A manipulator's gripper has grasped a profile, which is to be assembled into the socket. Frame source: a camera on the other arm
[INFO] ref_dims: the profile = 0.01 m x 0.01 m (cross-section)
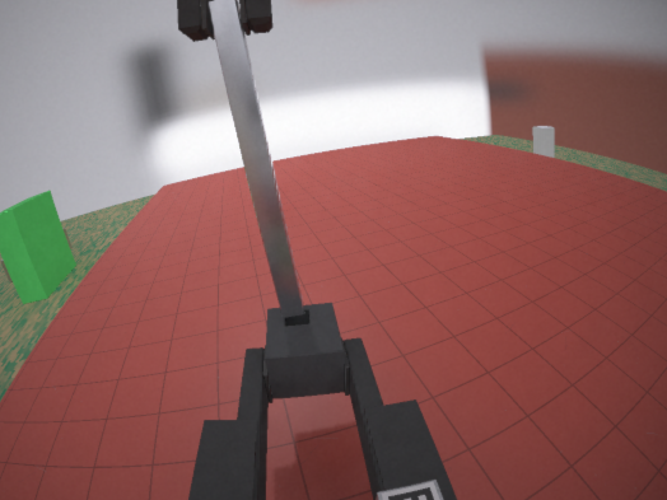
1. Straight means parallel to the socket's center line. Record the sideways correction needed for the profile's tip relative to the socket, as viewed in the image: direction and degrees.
Left, 6°

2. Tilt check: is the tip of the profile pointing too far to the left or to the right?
right

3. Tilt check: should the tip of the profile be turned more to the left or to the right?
left

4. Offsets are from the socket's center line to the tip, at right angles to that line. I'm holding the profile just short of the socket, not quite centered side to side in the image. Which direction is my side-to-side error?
Leftward.

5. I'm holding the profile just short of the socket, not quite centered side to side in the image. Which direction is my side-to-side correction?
Rightward.

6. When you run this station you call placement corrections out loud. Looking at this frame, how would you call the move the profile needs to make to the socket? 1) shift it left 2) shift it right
2

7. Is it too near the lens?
No

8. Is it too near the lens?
No
